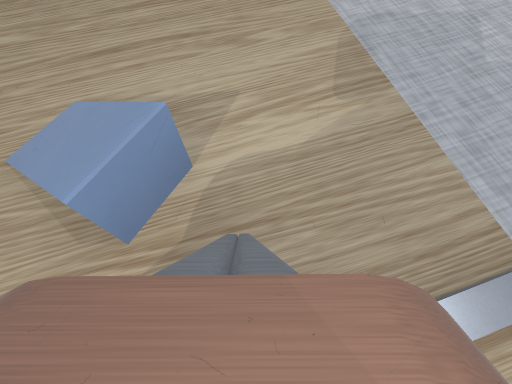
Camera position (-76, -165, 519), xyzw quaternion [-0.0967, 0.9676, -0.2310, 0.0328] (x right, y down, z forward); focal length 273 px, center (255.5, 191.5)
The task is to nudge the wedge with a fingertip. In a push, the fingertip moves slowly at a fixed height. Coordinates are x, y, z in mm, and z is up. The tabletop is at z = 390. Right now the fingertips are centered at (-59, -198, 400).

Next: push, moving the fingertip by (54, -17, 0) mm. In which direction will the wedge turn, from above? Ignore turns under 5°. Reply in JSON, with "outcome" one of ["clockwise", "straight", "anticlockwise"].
{"outcome": "straight"}

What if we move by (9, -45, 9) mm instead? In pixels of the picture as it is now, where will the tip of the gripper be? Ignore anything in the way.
(240, 145)

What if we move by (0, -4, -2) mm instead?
(240, 233)
